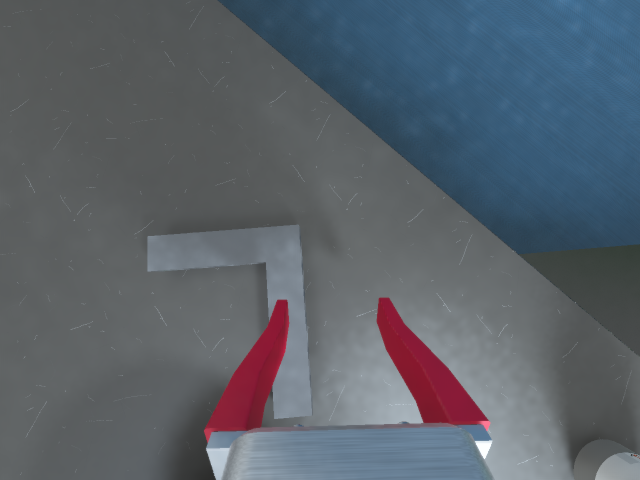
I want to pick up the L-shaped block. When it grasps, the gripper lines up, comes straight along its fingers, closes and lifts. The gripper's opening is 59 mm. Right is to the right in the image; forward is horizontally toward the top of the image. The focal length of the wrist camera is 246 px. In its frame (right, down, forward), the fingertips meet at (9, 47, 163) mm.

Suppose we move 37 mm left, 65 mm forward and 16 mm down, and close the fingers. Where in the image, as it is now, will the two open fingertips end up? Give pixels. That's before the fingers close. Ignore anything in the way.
(243, 219) and (321, 218)

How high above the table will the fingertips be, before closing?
36 mm

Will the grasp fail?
Yes.

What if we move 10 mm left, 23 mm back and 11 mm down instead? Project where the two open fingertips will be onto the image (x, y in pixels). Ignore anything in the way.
(274, 343) and (359, 341)
